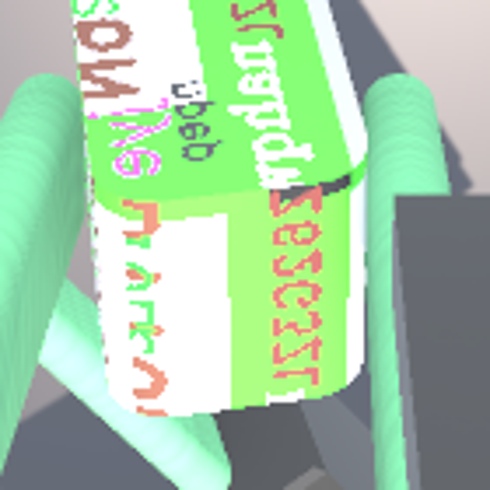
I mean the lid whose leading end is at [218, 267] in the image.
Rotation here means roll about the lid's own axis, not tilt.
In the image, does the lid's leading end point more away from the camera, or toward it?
Away

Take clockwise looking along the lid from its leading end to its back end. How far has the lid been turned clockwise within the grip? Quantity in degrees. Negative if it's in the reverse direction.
10
